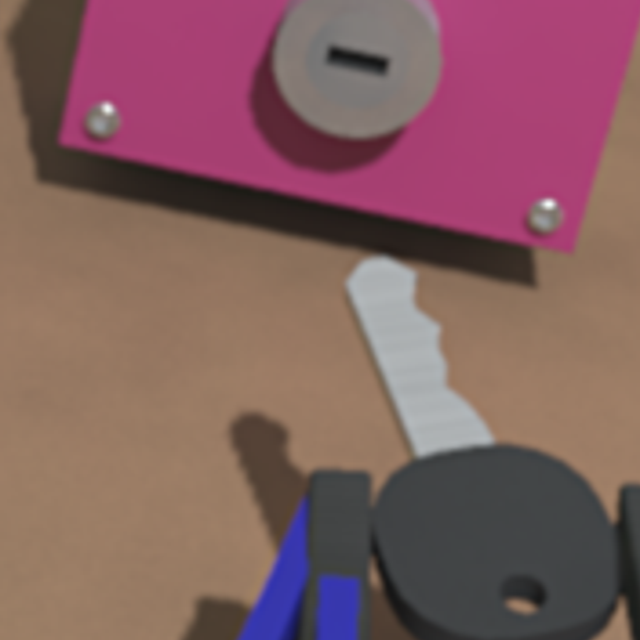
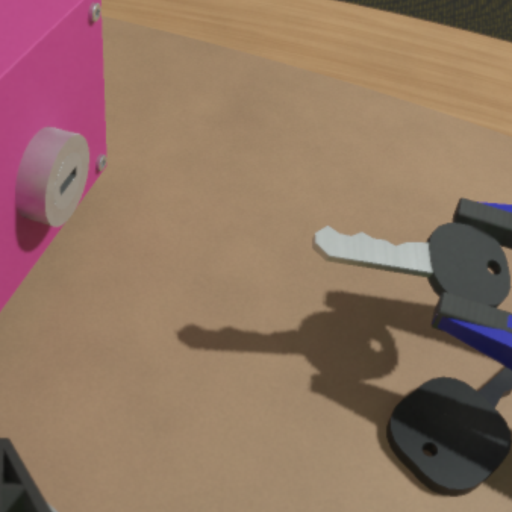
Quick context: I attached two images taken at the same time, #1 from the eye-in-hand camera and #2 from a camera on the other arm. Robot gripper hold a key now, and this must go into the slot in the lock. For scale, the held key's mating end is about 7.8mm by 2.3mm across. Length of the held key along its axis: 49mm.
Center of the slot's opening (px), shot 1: [357, 61]
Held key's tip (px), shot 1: [373, 267]
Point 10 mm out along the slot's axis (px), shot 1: [356, 90]
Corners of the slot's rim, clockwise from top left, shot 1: [329, 44], [390, 57], [385, 77], [324, 64]
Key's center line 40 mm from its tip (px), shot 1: [503, 565]
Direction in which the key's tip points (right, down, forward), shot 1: [-0.27, -0.47, 0.84]
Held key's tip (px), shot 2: [313, 240]
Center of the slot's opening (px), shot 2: [68, 180]
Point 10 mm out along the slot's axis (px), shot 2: [107, 191]
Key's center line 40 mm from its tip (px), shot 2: [474, 268]
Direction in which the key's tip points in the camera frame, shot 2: [-0.99, -0.15, 0.03]
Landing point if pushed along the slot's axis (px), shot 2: [72, 171]
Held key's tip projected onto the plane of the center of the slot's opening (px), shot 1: [376, 56]
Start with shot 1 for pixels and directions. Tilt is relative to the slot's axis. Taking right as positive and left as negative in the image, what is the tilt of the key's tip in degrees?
-17°
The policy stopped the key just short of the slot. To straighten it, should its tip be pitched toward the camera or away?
Its tip should be pitched away from the camera.
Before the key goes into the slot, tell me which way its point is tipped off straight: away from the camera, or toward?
Toward
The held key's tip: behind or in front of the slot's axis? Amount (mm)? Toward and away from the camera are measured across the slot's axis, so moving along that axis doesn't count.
In front, 0.7 mm
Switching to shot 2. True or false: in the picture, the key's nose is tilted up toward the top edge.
False
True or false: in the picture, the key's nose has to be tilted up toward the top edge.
True
